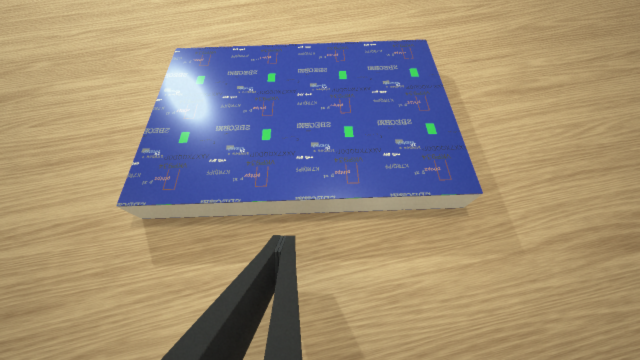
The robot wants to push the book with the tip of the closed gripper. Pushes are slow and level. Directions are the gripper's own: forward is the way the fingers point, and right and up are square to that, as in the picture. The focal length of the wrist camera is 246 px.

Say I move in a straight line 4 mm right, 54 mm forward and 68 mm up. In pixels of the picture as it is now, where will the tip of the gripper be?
[298, 132]

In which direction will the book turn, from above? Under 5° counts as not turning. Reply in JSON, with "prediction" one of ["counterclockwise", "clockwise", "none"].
{"prediction": "none"}

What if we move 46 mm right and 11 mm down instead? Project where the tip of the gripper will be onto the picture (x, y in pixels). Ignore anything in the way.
[364, 270]

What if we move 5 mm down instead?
[284, 260]
